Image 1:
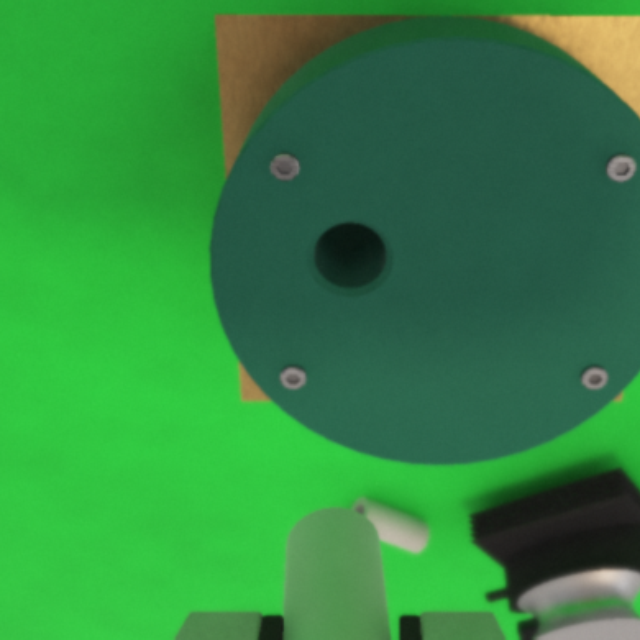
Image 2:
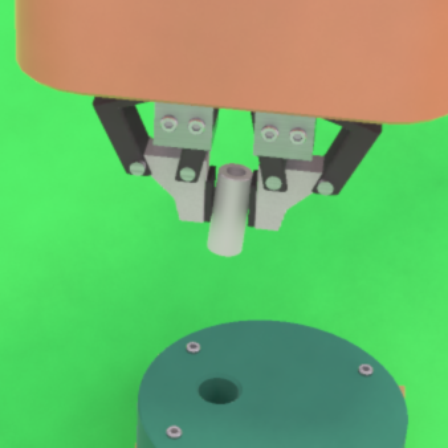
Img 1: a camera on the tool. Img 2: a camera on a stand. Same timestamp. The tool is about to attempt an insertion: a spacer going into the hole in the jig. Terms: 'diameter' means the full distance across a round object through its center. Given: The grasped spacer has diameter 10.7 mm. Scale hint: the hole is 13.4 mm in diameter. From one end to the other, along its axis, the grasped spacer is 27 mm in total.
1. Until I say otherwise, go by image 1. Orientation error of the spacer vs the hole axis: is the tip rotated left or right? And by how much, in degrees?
Left, 4°

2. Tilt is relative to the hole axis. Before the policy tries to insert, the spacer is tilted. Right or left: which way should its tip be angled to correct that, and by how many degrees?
Right, 4 degrees

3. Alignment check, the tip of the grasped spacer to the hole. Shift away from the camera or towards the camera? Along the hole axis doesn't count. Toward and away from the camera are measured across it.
Towards

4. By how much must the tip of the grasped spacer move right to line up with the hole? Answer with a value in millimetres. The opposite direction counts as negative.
0.0

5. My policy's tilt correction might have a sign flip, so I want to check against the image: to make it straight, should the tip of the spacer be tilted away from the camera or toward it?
The tip should be tilted toward the camera.

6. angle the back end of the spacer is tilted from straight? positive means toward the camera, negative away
+5°
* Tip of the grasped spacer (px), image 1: (333, 546)
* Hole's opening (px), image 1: (350, 258)
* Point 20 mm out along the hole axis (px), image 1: (346, 314)
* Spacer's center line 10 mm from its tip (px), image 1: (335, 617)
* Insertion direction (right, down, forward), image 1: [-0.01, -0.37, 0.93]
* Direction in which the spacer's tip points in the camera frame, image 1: [-0.08, -0.29, 0.95]
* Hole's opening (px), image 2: (218, 388)
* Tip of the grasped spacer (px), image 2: (224, 246)
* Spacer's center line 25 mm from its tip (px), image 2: (235, 176)
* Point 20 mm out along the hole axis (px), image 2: (221, 340)
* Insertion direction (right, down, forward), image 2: [-0.01, 0.86, 0.51]
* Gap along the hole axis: 61.3 mm
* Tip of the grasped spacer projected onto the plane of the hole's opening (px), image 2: (215, 400)
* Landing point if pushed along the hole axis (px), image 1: (348, 288)
